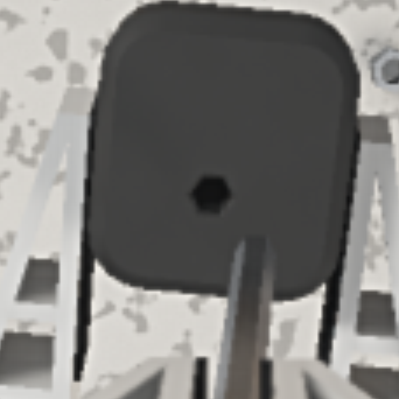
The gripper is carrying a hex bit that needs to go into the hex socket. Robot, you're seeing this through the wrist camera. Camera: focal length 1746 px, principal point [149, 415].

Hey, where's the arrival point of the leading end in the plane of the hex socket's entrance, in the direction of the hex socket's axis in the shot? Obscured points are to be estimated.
[255, 239]
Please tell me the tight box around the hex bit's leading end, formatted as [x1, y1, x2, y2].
[236, 234, 274, 269]
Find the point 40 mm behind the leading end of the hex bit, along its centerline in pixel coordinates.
[242, 368]
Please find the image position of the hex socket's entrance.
[211, 195]
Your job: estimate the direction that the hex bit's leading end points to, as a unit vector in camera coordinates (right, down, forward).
[0.09, -0.37, 0.92]
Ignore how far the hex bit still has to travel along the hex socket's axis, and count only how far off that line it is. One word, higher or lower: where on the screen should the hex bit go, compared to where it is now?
higher
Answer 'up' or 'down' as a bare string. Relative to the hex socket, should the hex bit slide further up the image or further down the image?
up
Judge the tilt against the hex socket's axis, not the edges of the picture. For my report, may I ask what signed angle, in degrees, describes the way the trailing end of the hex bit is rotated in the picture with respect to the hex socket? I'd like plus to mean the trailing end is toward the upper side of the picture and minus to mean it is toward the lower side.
-3°
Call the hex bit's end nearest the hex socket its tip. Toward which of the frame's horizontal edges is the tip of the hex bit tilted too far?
Toward the top edge
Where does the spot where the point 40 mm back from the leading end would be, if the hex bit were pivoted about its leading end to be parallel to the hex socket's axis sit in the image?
[257, 346]
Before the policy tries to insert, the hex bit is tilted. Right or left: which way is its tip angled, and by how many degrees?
Right, 2 degrees
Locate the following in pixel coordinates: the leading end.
[255, 252]
